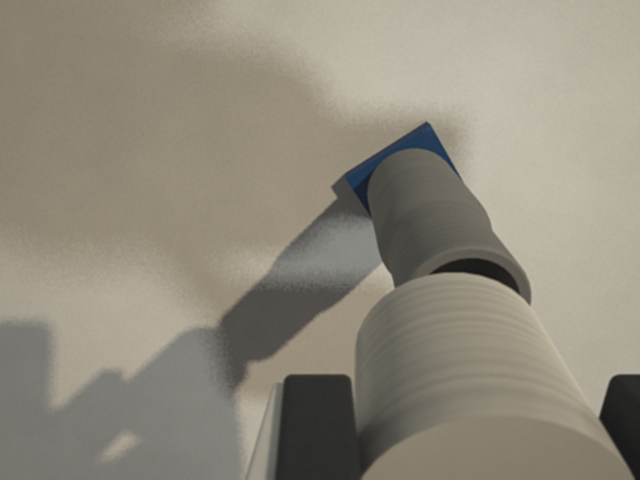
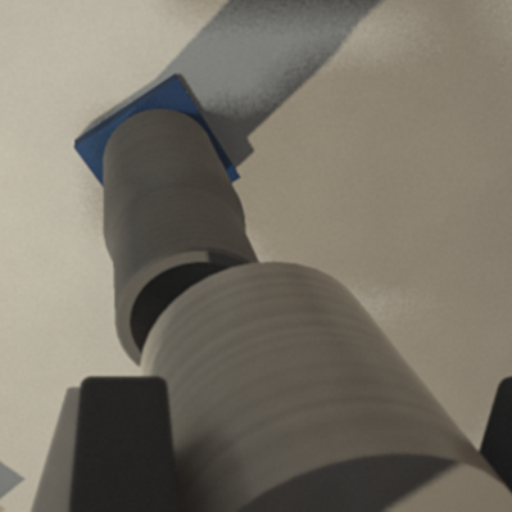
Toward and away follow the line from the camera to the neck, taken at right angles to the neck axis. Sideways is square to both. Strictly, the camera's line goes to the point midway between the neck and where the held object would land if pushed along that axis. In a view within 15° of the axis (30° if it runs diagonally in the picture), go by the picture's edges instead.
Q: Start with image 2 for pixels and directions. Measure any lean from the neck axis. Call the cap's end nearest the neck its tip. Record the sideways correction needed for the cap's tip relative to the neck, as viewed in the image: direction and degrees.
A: Right, 3.1°
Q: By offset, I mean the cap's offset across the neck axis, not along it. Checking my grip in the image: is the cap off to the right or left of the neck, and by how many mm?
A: Right, 5.5 mm
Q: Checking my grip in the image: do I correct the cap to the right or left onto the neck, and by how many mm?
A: Left, 5.5 mm
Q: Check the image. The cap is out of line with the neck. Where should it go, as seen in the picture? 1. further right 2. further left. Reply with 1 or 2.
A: 2
